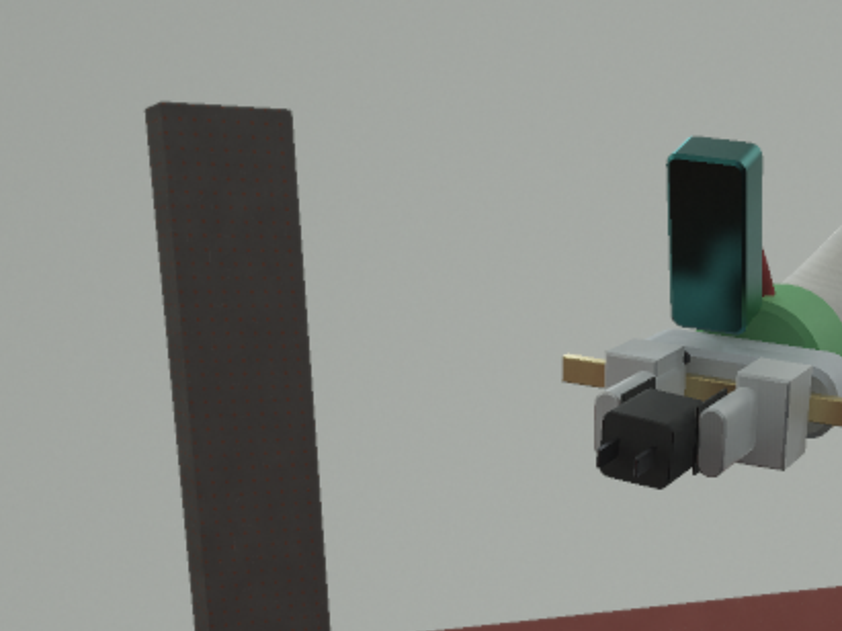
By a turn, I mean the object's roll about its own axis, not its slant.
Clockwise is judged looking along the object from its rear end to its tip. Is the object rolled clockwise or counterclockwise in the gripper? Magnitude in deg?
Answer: 3.9° counterclockwise
